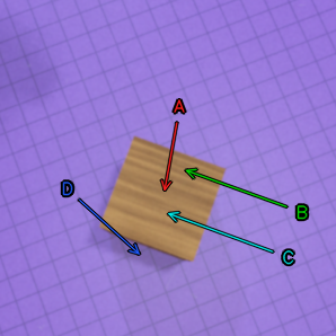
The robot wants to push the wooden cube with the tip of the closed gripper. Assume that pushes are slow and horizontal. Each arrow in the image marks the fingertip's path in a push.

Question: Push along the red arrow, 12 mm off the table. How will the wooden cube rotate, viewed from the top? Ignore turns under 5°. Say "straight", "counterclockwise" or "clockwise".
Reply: straight
